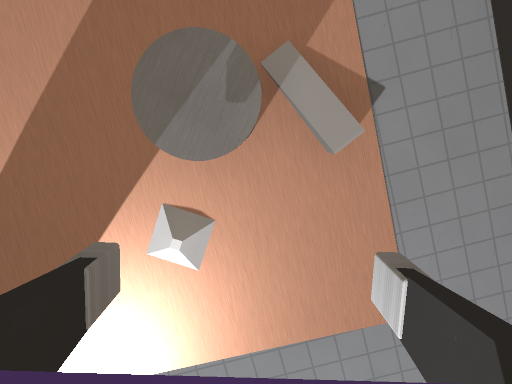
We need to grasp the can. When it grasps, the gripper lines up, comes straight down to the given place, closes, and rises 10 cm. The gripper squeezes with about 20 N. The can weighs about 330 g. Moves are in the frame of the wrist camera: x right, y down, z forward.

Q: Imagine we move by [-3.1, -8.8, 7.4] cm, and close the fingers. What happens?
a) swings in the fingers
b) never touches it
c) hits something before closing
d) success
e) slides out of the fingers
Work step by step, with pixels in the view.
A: Open fingertips: [112, 87] and [278, 93]
Their height above the table: 9.7 cm
Way in: clear.
The fingers overlap it by 2.5 cm from their tips.
Width at the pads: 6.6 cm
Once gripped, the pads press on it head-on.
Weight: about 330 g
Center of mass: [209, 104], 0.5 cm horizontally from the middle of where it's gripped
The pads can hold that.
Answer: d

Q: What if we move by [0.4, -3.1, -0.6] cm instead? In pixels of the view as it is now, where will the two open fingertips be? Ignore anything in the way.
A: [126, 185] and [389, 194]

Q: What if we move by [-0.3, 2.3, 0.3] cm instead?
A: [114, 326] and [360, 333]
